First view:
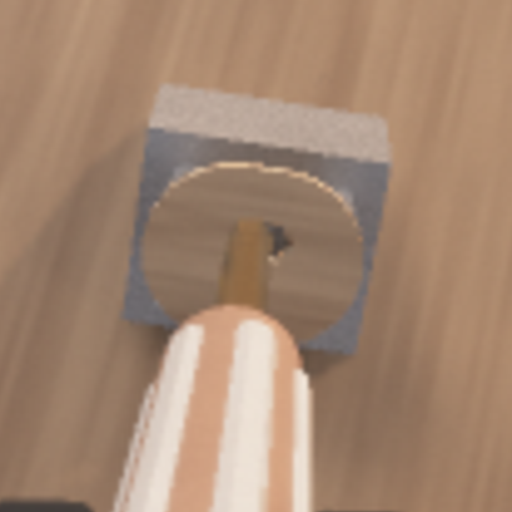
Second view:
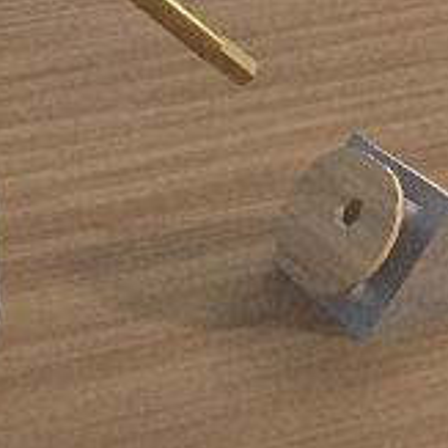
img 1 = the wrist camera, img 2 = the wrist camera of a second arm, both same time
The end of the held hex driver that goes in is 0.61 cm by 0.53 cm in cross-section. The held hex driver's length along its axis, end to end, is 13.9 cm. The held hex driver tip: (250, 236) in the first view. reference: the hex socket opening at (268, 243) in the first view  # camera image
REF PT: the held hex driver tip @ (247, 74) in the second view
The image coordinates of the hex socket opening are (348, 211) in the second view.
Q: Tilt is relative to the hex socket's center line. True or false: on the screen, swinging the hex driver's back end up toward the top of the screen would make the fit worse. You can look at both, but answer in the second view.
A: True

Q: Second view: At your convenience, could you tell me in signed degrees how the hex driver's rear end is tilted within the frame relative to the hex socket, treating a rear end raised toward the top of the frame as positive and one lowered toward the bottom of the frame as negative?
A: +6°

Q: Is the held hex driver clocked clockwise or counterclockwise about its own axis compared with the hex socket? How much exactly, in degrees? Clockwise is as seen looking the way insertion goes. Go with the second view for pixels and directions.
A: Can't tell exactly from this view: probably between 3° clockwise and 27° counterclockwise. A closer look or another angle would help.
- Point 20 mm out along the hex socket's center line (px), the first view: (266, 286)
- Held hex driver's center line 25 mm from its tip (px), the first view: (244, 279)
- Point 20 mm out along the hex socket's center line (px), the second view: (278, 171)
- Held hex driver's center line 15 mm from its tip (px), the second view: (193, 31)
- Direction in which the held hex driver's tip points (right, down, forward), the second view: [0.65, 0.51, 0.56]
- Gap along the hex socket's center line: 35.7 mm
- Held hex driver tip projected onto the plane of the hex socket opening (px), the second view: (372, 152)
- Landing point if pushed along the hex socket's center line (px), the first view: (257, 163)
